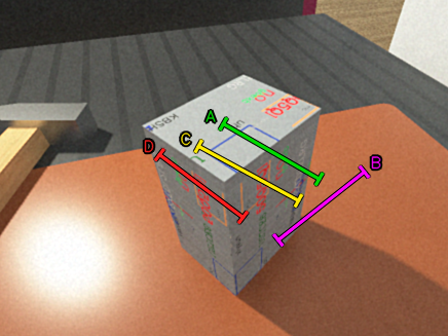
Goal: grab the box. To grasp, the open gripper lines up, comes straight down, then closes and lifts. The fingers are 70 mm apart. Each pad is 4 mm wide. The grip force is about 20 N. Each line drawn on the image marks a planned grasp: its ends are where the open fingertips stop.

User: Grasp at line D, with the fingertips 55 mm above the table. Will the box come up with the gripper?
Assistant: No.
